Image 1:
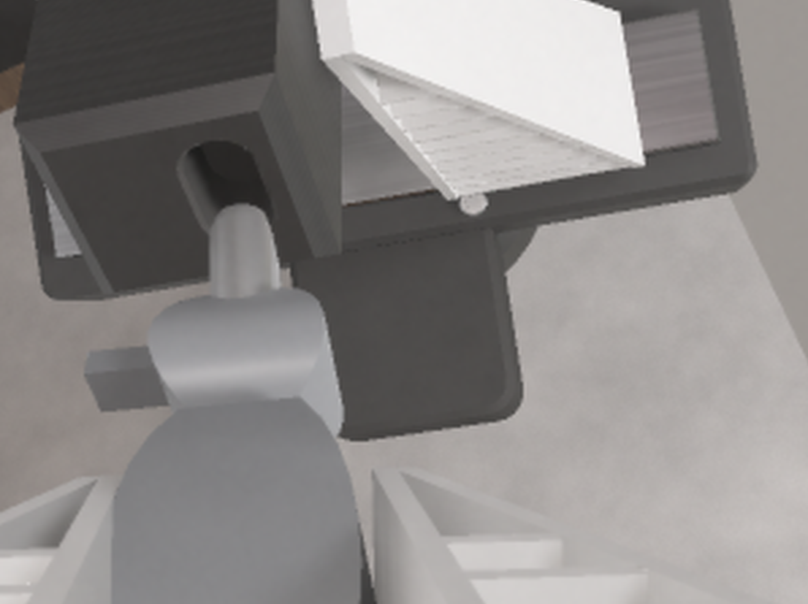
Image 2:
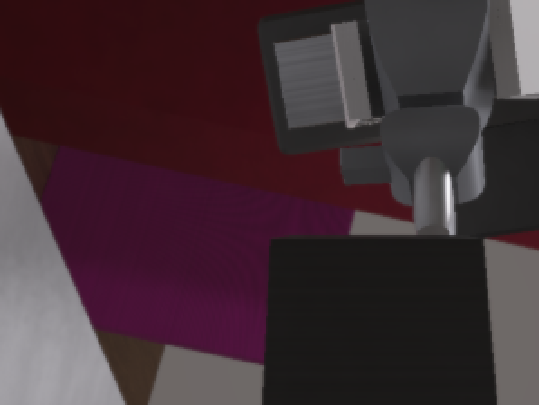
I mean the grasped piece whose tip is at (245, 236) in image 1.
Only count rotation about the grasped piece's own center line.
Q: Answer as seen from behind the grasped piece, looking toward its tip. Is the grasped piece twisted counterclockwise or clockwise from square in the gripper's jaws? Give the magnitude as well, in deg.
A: 8 degrees counterclockwise
